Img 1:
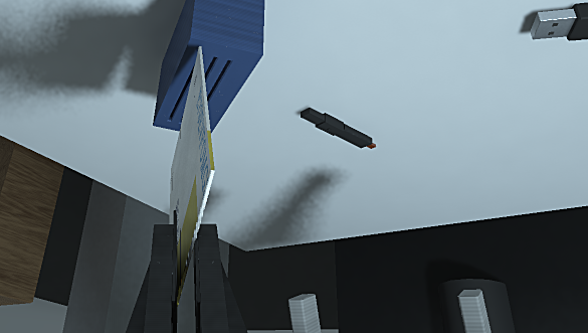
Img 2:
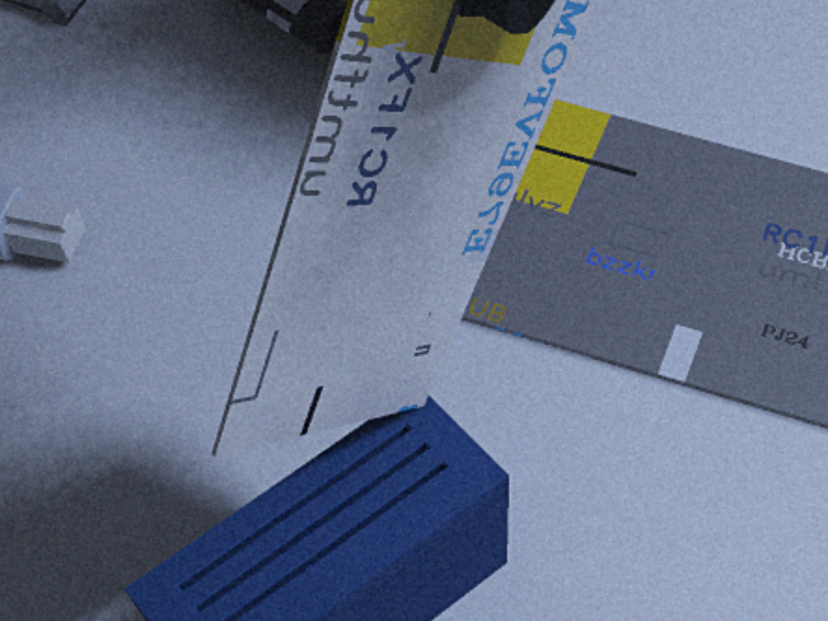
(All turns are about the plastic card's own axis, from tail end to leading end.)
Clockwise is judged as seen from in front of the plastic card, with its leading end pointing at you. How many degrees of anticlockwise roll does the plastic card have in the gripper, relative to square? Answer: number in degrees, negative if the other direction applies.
12
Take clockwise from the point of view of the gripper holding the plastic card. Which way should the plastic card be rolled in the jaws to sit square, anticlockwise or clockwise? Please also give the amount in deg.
12° anticlockwise
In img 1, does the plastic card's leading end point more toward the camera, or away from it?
away
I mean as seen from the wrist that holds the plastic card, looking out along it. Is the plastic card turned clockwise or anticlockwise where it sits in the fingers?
clockwise
